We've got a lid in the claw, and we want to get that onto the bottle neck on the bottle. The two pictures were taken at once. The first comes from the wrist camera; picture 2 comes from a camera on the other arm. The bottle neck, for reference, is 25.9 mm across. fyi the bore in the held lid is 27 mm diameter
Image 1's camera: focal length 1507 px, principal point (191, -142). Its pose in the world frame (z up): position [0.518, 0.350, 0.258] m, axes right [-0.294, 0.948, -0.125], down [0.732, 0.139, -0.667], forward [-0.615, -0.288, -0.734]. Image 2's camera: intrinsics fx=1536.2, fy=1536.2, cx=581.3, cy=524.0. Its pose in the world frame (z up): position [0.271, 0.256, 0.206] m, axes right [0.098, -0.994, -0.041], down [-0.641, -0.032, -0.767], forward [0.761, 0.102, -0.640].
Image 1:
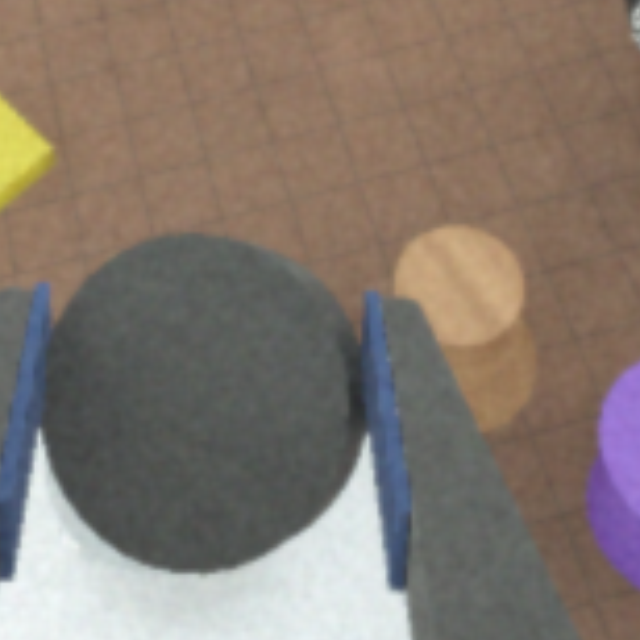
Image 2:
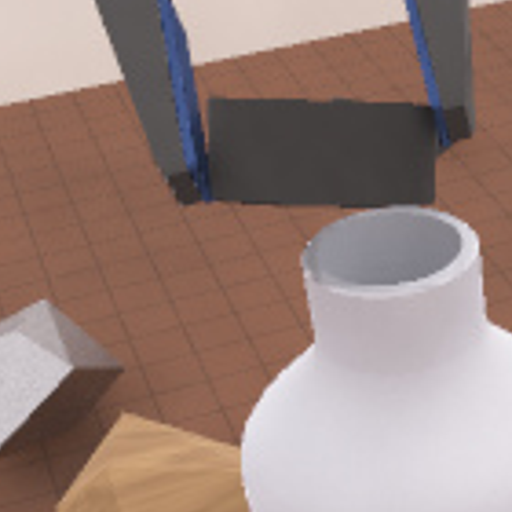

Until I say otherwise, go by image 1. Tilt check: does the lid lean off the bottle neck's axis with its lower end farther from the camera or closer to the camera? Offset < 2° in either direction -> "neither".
farther

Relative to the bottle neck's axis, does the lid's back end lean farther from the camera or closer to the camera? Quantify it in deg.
closer, 21°

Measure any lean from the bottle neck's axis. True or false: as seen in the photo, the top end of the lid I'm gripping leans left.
True

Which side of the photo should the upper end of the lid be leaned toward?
The right.

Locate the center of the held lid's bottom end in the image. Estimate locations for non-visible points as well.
(223, 393)

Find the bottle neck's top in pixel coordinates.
(156, 451)

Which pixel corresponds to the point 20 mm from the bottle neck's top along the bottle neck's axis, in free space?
(128, 375)

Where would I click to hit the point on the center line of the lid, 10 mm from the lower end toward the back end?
(198, 396)

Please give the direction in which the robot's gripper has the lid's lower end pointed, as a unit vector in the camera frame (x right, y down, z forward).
[0.26, 0.29, 0.92]

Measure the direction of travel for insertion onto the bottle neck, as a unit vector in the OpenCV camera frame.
[0.13, 0.67, 0.73]

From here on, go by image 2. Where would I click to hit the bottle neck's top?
(389, 247)

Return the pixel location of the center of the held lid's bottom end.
(323, 201)

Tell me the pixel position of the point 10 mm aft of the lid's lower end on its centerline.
(322, 127)

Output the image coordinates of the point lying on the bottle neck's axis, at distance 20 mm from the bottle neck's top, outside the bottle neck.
(372, 119)

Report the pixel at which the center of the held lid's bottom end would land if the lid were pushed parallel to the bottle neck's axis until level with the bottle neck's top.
(333, 262)

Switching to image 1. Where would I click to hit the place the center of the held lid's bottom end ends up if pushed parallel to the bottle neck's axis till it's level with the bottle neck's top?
(232, 429)

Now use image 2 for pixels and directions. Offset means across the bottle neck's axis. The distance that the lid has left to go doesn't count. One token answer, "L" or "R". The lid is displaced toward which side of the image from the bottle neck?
L

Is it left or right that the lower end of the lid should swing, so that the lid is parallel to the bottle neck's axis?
right

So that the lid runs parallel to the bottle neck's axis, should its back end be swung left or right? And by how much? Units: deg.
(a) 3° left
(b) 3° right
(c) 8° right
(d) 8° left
d

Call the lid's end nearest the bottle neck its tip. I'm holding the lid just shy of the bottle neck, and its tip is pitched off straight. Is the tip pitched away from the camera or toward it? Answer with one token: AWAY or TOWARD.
TOWARD

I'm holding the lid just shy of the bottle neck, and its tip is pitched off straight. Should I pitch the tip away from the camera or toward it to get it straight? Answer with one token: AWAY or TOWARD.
AWAY
